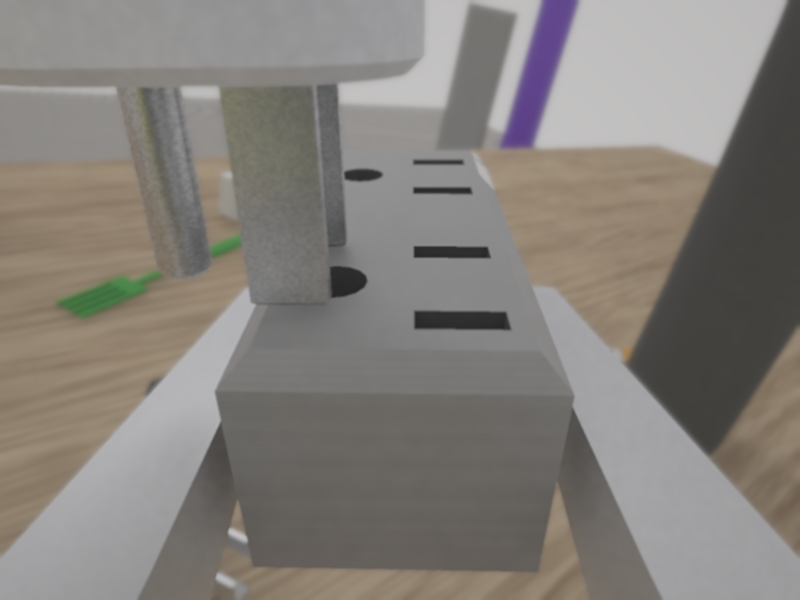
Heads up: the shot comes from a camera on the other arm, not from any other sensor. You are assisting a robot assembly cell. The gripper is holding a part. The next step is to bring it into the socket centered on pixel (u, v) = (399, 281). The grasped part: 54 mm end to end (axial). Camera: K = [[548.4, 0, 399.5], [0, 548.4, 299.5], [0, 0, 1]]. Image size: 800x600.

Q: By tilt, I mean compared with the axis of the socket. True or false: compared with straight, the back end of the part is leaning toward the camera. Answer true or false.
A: false
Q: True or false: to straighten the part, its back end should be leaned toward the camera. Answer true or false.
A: true
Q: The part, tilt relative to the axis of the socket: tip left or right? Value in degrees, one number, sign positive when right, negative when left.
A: 0.0
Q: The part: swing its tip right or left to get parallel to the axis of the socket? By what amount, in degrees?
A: 0.0 deg
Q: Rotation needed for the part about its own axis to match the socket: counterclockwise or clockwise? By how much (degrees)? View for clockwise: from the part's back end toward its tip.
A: 0.0 deg
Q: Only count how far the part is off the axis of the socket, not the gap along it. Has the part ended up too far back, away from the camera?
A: Yes
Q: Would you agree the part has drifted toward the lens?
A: No
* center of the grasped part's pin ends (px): (249, 270)
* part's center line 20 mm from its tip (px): (214, 27)
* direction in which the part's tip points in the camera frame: [0.01, 0.89, 0.46]
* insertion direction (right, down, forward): [0.00, 0.86, 0.50]
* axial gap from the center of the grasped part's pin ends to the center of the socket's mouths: 0 mm
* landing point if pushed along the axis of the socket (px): (250, 275)
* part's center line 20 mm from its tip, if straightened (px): (212, 28)
